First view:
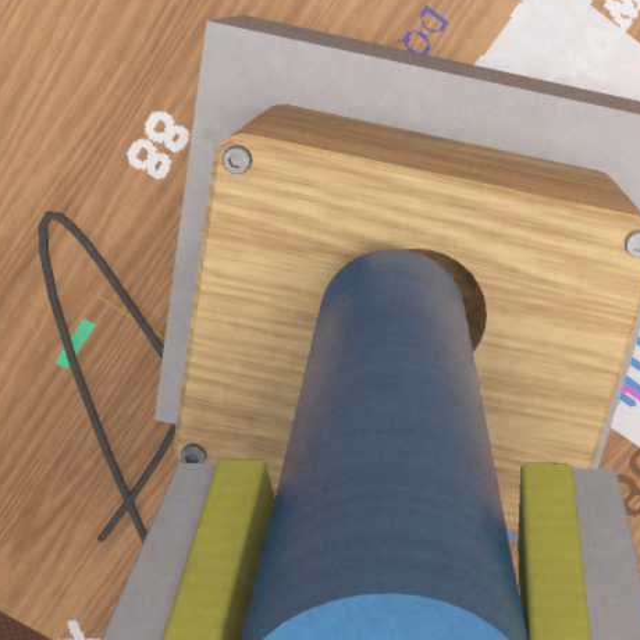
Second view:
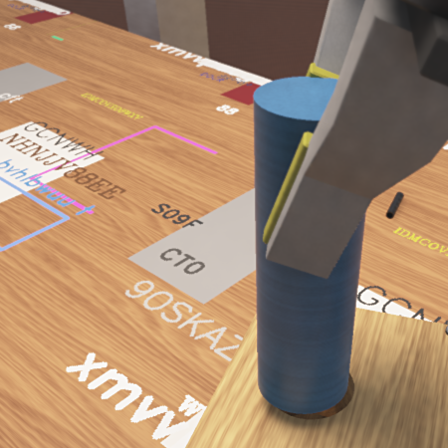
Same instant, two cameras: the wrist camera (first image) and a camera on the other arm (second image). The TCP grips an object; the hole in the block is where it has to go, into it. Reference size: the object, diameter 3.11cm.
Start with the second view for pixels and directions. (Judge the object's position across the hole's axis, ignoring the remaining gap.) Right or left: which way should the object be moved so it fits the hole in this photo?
right

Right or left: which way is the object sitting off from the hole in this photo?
left

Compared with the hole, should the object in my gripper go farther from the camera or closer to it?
It should go farther from the camera.

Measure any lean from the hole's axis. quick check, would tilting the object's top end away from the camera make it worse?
yes

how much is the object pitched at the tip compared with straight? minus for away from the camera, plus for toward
+3°

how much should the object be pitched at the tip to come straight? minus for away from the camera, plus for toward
-3°
